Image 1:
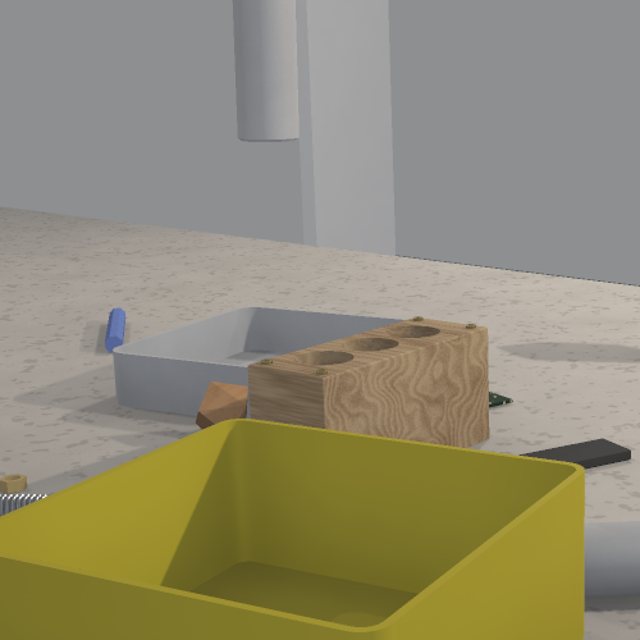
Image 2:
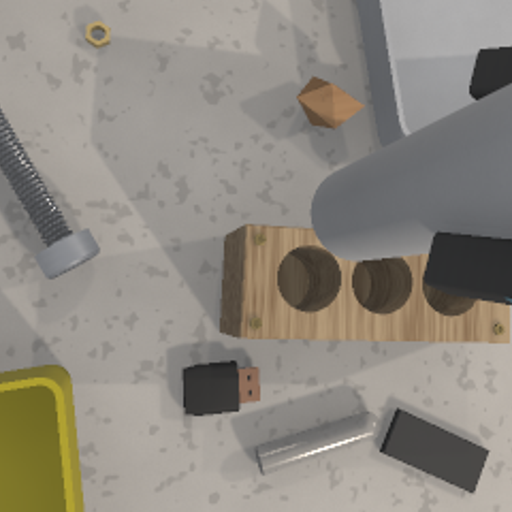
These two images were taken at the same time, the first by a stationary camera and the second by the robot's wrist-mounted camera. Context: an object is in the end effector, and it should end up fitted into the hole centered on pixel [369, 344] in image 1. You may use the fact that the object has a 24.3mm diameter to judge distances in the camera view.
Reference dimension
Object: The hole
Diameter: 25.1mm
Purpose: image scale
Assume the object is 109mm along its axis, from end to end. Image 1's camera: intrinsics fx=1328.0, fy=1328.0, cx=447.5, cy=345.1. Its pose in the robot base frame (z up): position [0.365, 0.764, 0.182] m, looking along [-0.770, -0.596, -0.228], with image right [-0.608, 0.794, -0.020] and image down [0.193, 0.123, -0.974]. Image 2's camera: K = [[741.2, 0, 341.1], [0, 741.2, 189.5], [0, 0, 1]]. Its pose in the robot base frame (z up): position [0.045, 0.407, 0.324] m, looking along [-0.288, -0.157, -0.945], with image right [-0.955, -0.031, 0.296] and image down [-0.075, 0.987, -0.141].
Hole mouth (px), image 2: (382, 281)
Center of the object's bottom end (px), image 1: (268, 140)
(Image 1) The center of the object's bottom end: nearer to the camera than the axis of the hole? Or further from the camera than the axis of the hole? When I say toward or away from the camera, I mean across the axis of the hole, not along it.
Nearer
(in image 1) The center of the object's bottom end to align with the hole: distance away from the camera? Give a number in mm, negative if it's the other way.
21
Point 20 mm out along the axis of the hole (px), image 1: (368, 298)
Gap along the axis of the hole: 90 mm
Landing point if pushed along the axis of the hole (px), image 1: (279, 359)
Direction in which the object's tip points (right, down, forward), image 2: [-0.31, 0.13, 0.94]
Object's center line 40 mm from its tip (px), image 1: (265, 36)
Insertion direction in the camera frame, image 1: [0.02, 0.97, 0.23]
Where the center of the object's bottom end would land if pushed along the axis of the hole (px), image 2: (279, 240)
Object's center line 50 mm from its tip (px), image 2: (437, 189)
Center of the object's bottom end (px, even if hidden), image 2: (354, 214)
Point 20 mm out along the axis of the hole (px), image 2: (401, 280)
